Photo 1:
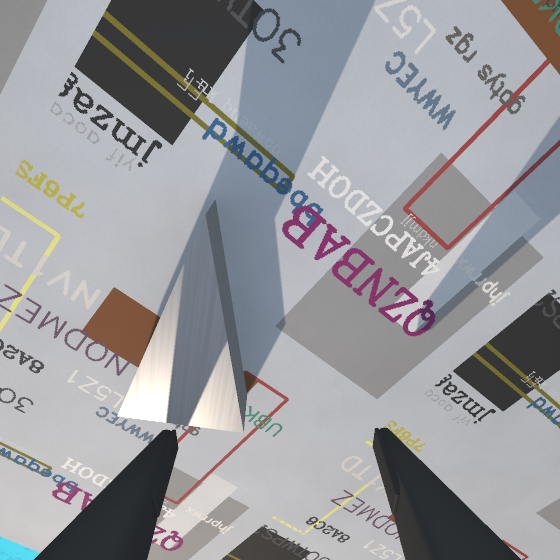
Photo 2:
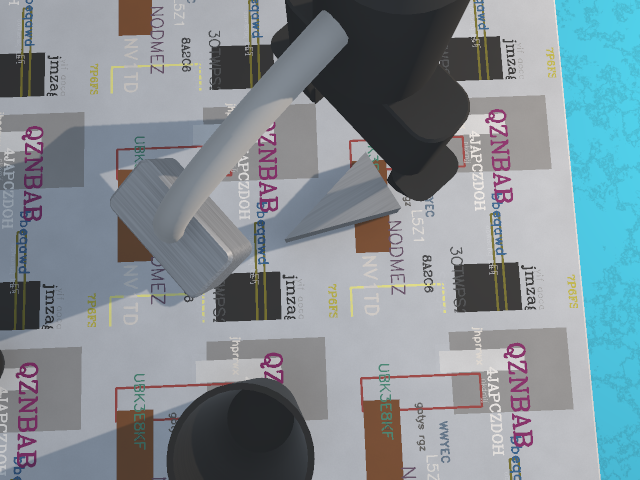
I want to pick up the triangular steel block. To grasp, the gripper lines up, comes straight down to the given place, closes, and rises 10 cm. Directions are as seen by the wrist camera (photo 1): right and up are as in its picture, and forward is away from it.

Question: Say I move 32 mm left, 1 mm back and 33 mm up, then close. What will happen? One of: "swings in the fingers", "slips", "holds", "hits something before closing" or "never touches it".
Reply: holds
